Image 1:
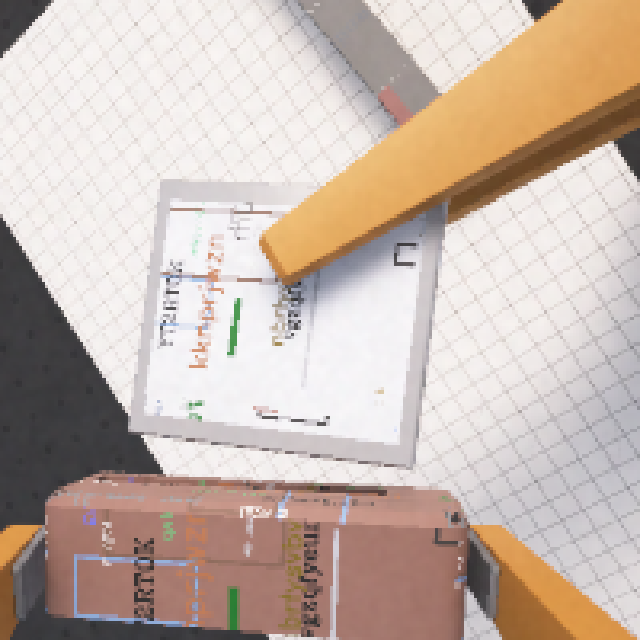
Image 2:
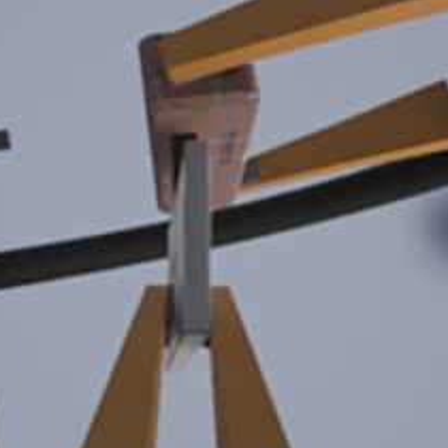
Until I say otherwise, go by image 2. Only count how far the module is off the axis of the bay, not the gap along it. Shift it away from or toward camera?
Away

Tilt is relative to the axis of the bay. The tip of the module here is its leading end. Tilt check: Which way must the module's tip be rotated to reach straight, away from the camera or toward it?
The tip must be rotated 5° toward the camera.

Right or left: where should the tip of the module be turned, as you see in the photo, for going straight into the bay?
left

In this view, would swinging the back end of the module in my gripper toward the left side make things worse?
Yes

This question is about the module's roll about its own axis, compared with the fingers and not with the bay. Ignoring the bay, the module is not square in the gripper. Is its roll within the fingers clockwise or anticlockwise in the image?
Clockwise

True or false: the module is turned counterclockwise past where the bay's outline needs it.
False
